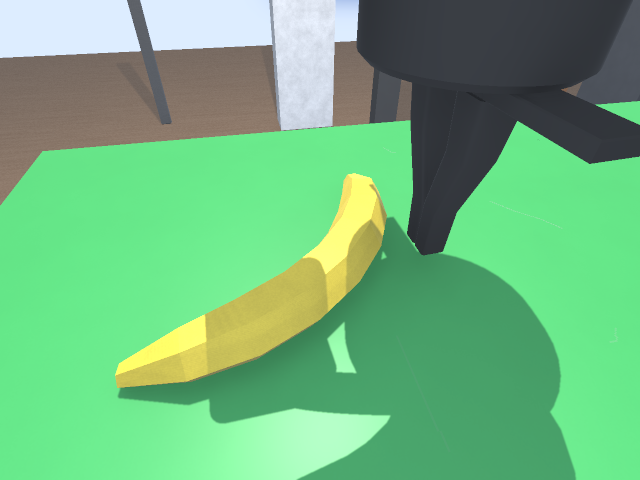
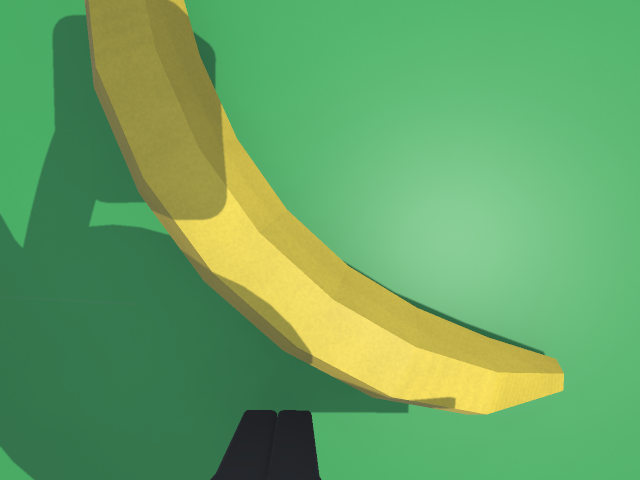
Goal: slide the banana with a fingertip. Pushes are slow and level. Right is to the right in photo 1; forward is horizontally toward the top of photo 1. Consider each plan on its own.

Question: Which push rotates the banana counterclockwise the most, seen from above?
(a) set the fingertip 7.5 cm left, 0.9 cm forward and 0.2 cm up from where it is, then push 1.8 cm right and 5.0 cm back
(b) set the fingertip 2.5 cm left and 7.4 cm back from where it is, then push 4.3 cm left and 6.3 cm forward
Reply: (a)

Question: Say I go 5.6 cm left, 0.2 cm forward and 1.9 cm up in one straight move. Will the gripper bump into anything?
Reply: Yes.

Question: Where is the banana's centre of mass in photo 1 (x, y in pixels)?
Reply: (315, 262)
